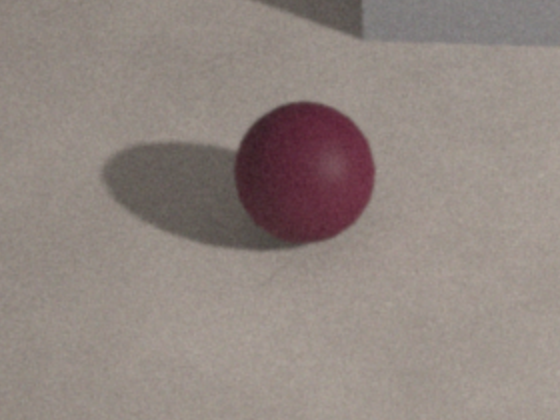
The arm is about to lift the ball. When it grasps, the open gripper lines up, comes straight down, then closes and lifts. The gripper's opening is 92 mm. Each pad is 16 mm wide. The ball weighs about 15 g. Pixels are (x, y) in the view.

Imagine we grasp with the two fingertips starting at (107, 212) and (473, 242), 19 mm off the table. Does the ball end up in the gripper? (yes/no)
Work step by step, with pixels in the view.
Way in: clear.
The fingers overlap it by 11 mm from their tips.
They meet a corner or a slope.
That's too steep for friction to hold.
Answer: no
